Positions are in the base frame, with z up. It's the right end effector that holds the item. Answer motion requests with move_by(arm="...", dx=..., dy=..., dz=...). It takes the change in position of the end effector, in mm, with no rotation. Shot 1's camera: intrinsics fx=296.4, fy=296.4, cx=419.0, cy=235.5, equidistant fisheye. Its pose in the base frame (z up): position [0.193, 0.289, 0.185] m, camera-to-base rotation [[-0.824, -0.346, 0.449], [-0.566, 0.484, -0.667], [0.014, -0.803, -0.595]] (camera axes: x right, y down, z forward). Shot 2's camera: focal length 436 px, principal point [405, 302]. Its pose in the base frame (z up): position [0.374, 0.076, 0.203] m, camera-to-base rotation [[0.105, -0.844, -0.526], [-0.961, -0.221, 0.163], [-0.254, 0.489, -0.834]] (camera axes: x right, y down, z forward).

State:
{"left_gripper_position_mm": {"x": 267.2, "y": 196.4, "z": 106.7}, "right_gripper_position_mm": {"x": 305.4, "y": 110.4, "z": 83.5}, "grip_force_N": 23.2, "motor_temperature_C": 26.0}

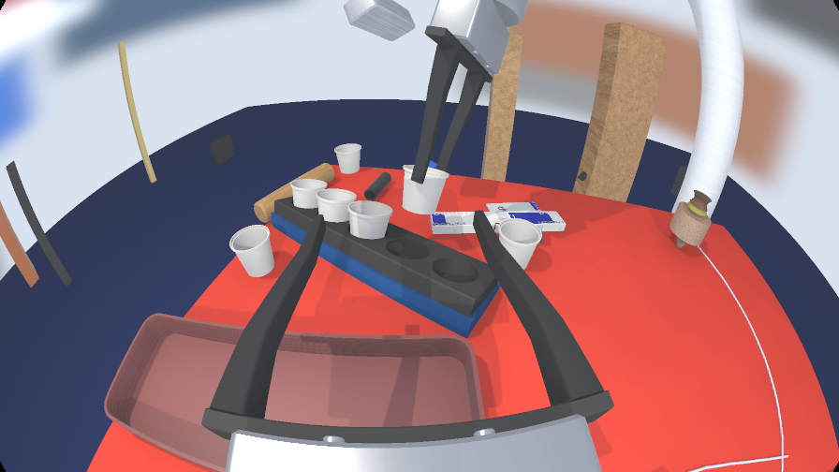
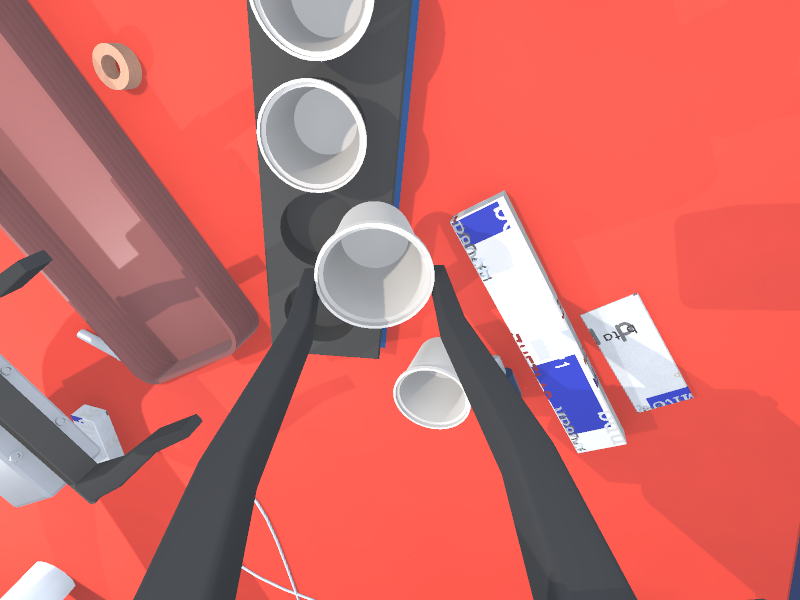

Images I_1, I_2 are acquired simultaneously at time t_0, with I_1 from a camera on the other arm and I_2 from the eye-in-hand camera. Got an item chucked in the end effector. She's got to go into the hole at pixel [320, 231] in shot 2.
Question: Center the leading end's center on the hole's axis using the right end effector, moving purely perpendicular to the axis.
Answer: move_by(arm="right", dx=-10.5, dy=22.6, dz=6.2)
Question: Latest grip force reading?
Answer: 23.2 N
